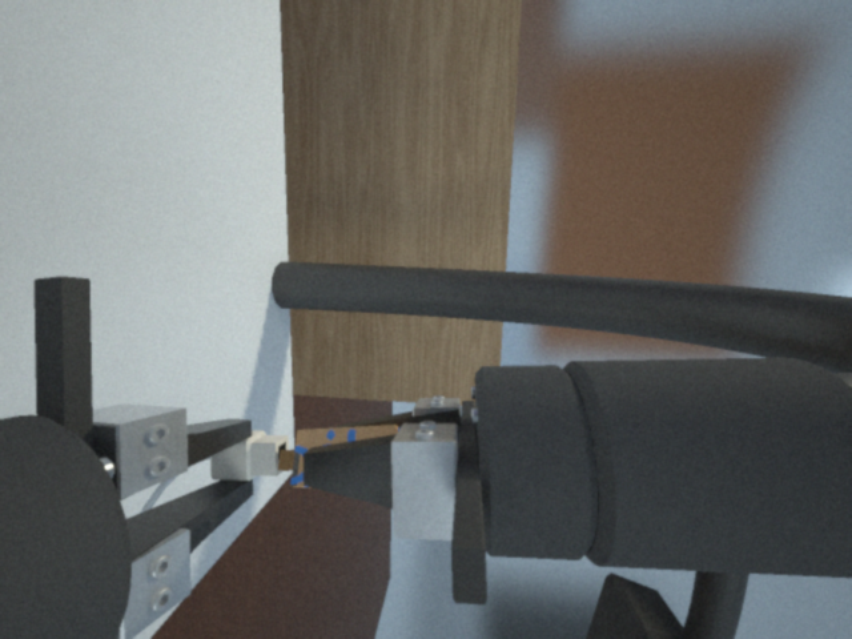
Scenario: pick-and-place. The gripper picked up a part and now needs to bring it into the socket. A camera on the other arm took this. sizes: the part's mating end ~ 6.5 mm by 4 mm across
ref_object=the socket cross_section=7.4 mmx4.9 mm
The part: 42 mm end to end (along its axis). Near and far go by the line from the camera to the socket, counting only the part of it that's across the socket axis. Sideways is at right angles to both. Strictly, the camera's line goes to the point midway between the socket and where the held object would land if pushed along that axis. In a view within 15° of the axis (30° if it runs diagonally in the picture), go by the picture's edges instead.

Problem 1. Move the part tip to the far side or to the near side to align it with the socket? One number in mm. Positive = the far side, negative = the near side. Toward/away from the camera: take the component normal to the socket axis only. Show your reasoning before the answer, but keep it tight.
Tip at (281, 460), socket at (282, 455)
Gap along the axis ≈ 1.4 mm
Pushed straight in, it lands at (277, 460)
Its miss has a component of 3.8 px to the near side
Scale that way ≈ 1.39 px/mm
Offset = 3.8 / 1.39 = 2.7 mm
Answer: 2.7
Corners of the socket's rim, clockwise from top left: (278, 447), (285, 442), (286, 462), (279, 468)
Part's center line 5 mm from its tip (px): (295, 460)
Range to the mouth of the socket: 14.8 cm
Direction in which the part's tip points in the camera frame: [-0.99, 0.08, 0.09]
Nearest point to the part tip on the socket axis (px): (286, 455)
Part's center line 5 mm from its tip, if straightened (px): (295, 460)
